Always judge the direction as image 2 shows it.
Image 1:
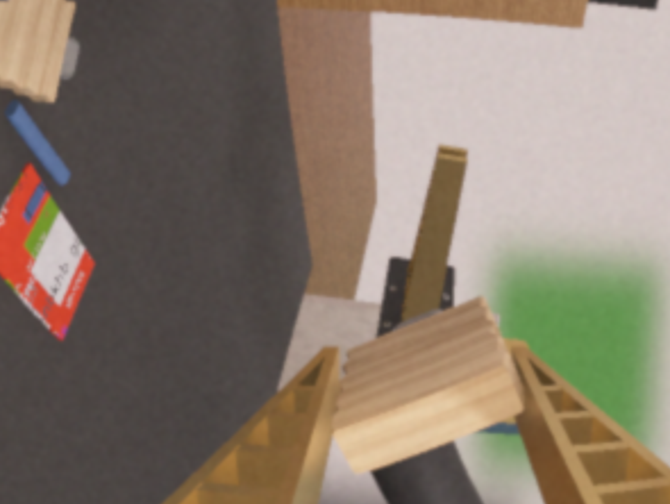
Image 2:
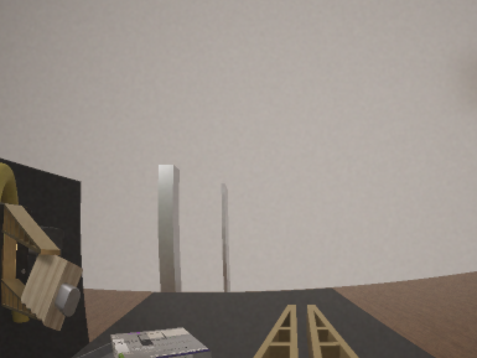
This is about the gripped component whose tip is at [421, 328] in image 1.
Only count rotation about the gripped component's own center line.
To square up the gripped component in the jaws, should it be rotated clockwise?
No
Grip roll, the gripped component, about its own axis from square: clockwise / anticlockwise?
Clockwise
